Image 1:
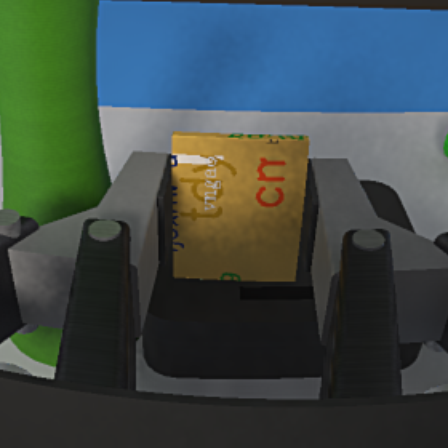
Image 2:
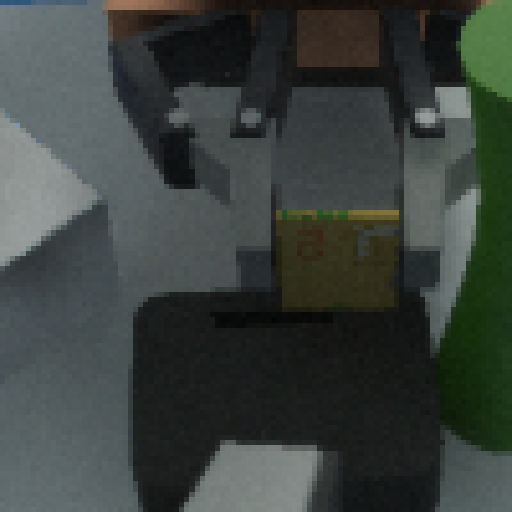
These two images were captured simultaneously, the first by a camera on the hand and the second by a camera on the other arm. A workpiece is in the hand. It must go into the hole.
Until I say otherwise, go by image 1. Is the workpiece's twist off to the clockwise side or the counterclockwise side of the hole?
clockwise

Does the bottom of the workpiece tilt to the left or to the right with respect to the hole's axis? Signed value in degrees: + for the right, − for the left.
1

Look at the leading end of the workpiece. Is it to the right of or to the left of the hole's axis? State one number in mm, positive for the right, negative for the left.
-14

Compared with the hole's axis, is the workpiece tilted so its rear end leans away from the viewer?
yes
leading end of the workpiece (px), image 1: [234, 277]
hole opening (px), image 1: [303, 292]
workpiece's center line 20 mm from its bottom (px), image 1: [238, 194]
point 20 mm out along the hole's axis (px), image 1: [315, 217]
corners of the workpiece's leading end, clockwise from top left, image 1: [174, 271], [294, 276], [294, 282], [173, 277]
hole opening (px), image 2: [271, 317]
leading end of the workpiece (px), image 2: [338, 304]
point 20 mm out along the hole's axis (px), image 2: [267, 257]
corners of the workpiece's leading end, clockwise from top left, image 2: [281, 300], [395, 300], [395, 308], [281, 309]
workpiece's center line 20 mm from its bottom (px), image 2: [338, 249]
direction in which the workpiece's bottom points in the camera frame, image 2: [-0.02, 0.67, 0.74]
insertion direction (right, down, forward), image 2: [0.00, 0.73, 0.69]
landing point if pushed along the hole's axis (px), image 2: [338, 316]
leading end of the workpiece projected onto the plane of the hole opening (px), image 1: [233, 291]
